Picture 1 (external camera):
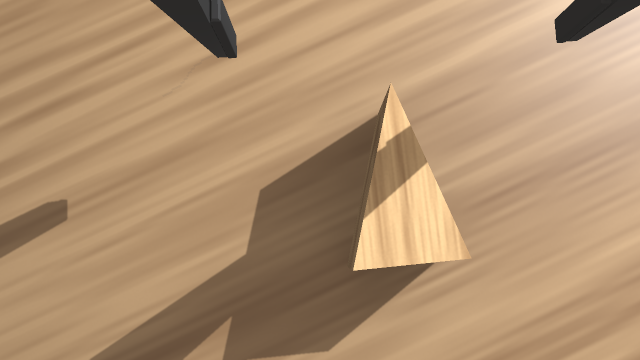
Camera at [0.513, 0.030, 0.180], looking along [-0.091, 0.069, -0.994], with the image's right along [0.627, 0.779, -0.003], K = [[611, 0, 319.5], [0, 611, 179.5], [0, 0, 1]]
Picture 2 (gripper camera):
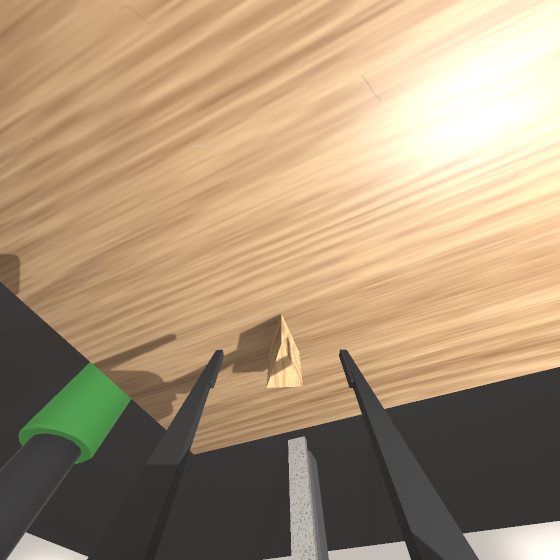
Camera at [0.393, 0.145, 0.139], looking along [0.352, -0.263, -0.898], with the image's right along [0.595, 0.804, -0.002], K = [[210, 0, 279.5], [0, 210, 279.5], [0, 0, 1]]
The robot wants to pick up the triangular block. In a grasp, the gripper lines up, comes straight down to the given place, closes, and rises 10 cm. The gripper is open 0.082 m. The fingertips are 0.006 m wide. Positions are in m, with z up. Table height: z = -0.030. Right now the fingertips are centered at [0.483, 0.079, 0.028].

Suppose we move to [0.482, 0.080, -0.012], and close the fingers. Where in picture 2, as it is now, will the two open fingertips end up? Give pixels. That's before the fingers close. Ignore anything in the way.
[234, 317] and [328, 316]

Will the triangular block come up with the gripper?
No
